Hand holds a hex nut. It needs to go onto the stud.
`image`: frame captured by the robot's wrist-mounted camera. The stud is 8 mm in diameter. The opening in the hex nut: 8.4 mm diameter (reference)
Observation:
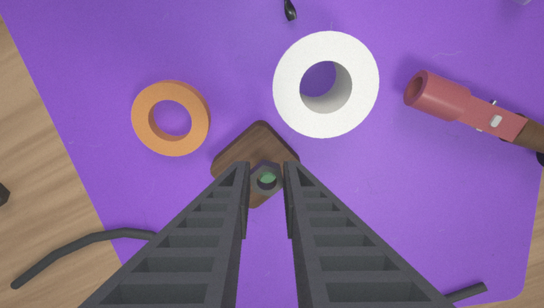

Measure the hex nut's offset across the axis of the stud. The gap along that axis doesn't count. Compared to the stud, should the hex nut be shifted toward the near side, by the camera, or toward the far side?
Toward the far side, 9.8 mm.
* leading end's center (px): (266, 174)
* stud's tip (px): (268, 182)
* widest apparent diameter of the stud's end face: 16 px
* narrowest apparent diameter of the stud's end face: 14 px
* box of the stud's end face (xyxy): [260, 174, 276, 189]
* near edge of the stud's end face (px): (268, 174)
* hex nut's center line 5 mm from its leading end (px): (266, 179)
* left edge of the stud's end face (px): (259, 182)
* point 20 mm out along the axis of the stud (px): (268, 204)
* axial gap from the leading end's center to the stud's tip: 11.5 mm
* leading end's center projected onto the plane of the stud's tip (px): (266, 163)
